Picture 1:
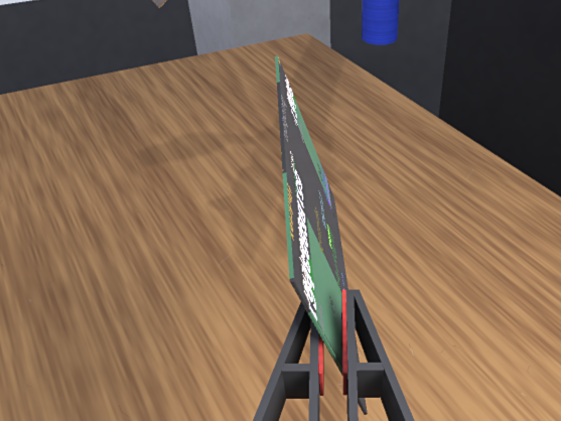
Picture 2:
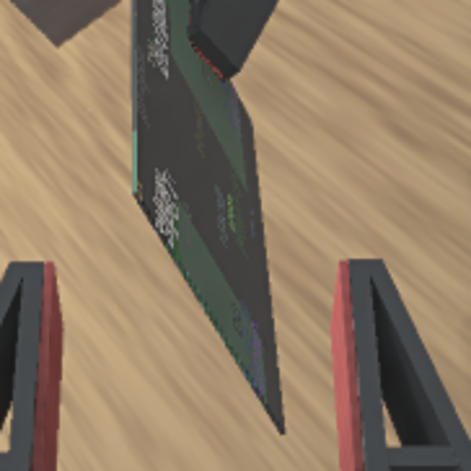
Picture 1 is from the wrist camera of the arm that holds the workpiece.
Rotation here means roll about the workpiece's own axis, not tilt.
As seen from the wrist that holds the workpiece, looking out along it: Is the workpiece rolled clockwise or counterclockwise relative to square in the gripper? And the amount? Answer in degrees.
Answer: 17° counterclockwise
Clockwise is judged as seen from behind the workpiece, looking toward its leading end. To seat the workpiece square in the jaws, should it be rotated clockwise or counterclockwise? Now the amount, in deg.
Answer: 17° clockwise
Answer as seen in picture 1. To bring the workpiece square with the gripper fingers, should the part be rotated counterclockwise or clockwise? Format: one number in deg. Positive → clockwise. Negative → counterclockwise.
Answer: 17
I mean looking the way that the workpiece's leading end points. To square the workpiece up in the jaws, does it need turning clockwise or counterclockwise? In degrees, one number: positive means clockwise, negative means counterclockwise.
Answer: 17
